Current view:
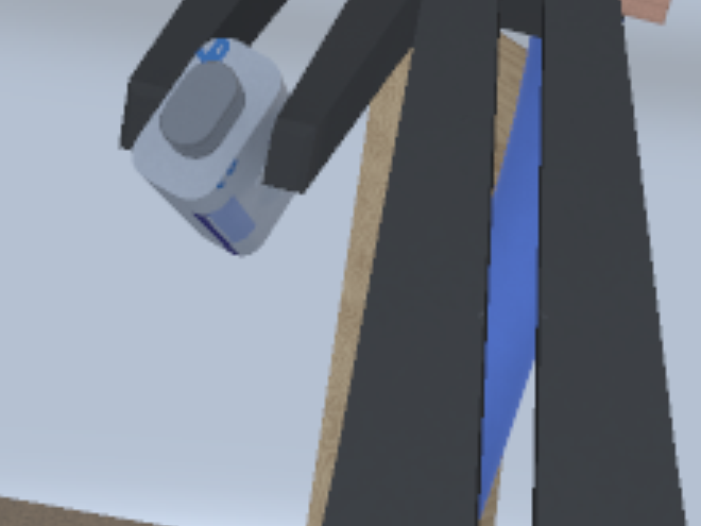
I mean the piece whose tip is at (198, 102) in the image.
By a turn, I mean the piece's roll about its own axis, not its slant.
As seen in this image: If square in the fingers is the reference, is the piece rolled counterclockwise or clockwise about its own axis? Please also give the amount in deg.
15° clockwise
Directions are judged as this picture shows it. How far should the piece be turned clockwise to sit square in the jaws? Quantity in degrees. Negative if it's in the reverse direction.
-15
